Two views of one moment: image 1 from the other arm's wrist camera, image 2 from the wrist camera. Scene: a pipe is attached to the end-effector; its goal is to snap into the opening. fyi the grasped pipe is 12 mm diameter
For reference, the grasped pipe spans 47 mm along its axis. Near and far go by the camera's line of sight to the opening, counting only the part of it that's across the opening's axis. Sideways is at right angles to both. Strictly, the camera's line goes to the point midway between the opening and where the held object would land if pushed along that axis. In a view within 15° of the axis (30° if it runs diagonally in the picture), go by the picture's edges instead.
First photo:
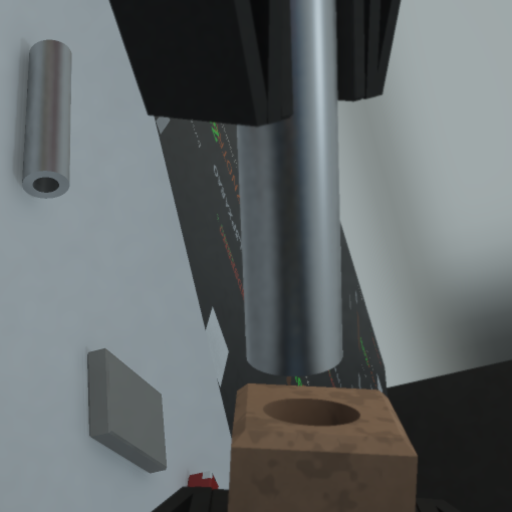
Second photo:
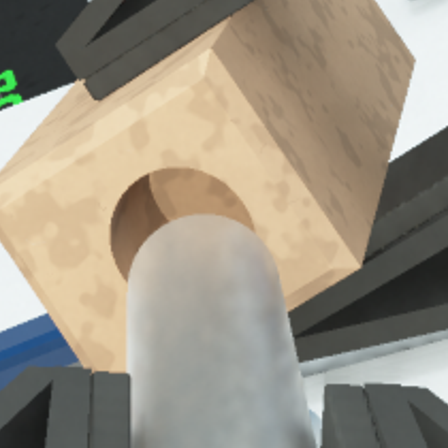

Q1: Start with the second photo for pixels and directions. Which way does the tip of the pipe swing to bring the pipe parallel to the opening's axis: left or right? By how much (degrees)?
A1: right, 10°
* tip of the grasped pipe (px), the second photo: [203, 289]
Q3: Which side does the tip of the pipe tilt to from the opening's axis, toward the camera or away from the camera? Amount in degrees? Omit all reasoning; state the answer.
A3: away, 8°
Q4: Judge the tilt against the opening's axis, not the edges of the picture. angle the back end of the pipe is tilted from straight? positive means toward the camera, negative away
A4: +8°
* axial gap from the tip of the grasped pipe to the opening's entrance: 7.5 mm
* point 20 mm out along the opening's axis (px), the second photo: [130, 340]
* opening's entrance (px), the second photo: [182, 240]
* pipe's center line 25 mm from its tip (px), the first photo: [288, 159]
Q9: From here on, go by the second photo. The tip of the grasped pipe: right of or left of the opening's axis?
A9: right
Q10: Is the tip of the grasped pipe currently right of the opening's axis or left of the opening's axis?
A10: right
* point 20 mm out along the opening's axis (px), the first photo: [319, 254]
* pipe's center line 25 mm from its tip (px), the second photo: [217, 421]
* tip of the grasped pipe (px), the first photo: [294, 355]
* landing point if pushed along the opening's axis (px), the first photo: [291, 415]
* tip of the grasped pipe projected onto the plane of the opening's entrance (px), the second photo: [220, 254]
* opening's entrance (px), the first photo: [311, 411]
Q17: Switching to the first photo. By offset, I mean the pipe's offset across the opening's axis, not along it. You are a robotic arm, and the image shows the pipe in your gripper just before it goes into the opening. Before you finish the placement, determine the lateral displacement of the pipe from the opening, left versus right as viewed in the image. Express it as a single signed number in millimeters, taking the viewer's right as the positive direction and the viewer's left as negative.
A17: -2.5 mm
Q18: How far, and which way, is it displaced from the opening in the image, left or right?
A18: 2.5 mm left
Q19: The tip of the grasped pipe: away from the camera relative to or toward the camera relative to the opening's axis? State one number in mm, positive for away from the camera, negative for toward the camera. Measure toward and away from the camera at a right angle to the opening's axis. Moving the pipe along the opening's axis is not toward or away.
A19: -2.2
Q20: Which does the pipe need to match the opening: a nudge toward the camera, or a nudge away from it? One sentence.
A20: It needs a nudge away from the camera.
